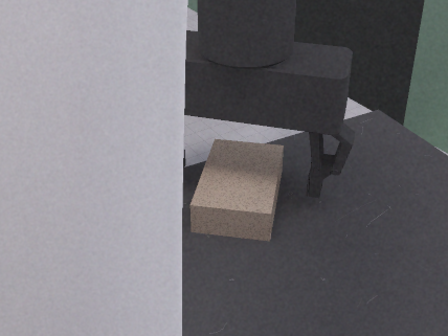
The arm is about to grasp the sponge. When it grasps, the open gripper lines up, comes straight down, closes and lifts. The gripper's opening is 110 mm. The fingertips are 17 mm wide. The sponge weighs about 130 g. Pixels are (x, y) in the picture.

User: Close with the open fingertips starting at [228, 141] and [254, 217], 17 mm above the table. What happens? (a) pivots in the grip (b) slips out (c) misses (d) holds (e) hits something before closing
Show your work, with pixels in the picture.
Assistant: Way in: a finger hits the sponge at [265, 207].
Answer: e
